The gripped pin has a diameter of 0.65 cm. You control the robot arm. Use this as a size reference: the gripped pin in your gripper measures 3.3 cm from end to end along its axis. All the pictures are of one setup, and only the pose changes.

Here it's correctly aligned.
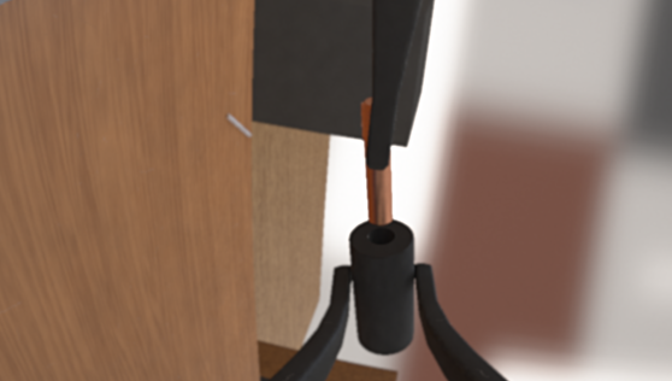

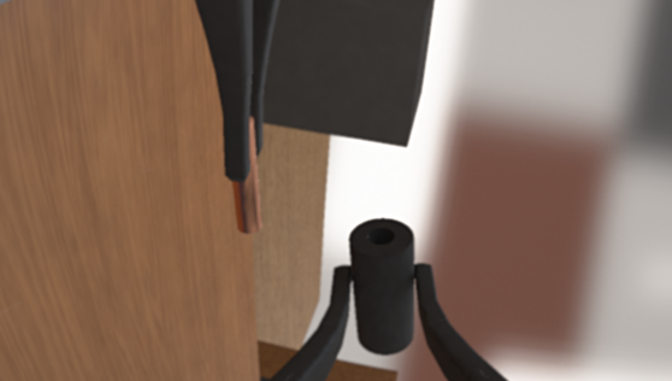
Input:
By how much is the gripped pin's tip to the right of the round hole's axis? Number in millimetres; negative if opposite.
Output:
-33.6

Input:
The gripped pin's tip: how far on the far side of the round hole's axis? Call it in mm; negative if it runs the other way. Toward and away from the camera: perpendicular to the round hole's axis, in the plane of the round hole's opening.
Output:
7.0

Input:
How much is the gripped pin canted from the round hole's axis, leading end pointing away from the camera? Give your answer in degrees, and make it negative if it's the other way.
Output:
-0.6

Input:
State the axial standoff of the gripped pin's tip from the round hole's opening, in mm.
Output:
2.1
